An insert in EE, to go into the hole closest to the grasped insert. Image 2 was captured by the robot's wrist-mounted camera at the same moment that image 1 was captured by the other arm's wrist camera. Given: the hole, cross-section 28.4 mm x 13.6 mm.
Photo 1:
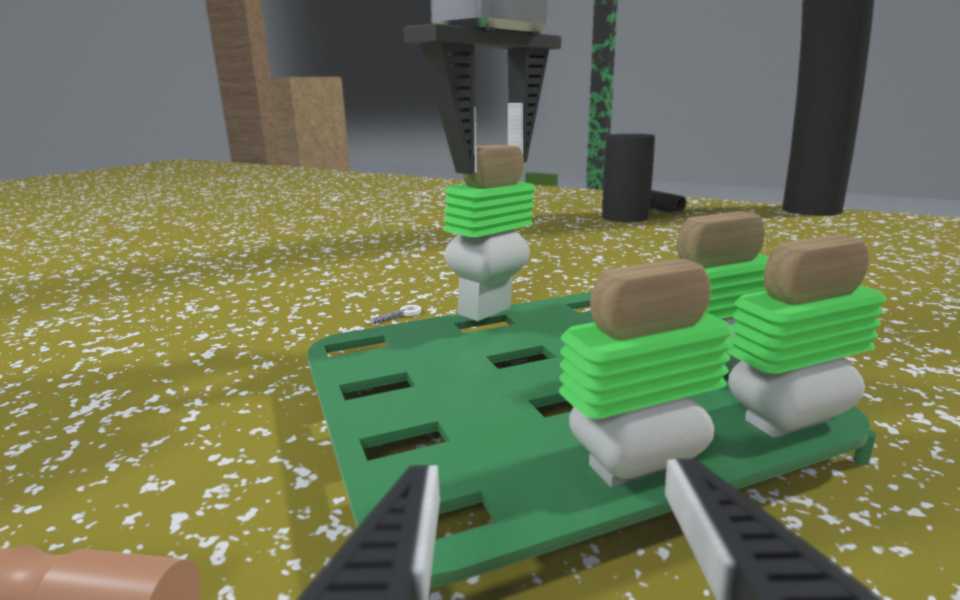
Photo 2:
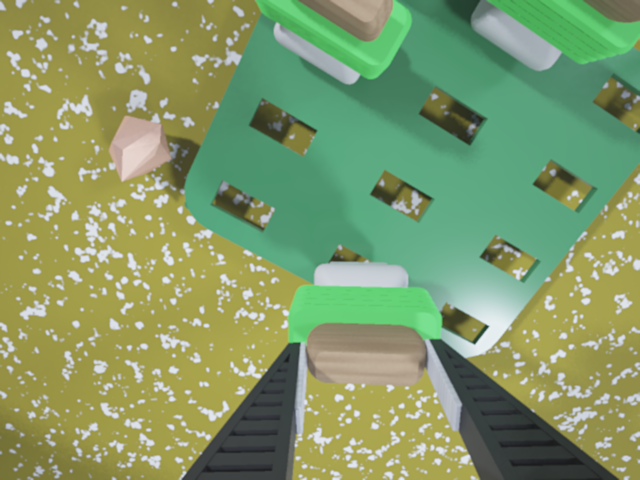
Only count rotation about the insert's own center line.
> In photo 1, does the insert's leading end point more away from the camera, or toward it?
away
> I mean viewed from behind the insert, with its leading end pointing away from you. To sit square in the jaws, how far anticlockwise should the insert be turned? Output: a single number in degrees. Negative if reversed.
2
